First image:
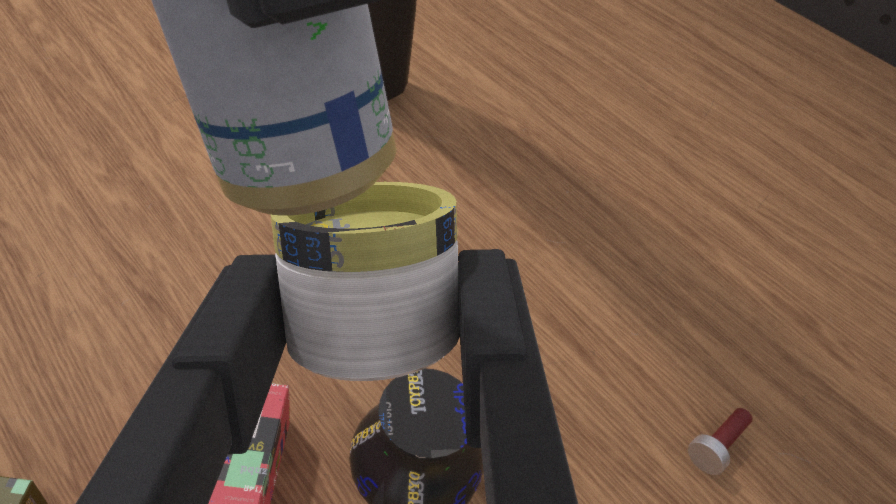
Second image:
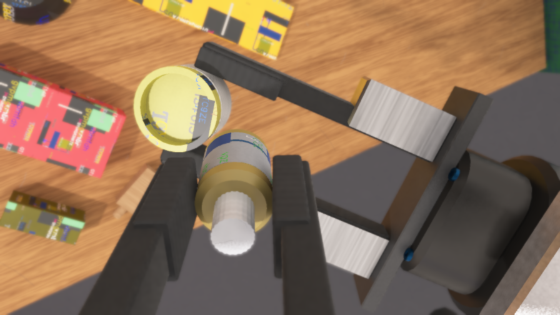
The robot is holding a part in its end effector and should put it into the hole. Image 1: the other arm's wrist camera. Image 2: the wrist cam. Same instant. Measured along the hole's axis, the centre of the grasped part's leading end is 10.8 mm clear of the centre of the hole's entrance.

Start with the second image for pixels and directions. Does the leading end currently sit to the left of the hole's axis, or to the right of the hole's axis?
Right

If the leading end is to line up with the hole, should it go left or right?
Left

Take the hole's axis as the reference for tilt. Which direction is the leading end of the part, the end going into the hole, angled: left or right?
left

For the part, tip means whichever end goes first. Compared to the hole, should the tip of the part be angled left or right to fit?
Right.

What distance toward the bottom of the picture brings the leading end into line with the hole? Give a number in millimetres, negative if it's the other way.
-13

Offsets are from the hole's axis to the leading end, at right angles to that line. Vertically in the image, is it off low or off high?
Low

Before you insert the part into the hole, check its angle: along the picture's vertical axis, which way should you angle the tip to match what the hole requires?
Down
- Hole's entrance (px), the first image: [364, 204]
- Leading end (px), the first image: [313, 178]
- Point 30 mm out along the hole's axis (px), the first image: [349, 2]
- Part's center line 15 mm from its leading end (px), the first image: [278, 53]
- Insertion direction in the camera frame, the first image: [0.03, 0.94, 0.34]
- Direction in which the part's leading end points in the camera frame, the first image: [0.14, 0.82, 0.55]
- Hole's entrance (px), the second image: [175, 110]
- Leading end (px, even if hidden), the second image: [237, 156]
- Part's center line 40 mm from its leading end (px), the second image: [233, 230]
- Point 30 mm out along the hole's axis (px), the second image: [137, 125]
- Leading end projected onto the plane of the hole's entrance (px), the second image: [243, 148]
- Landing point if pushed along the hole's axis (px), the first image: [322, 264]
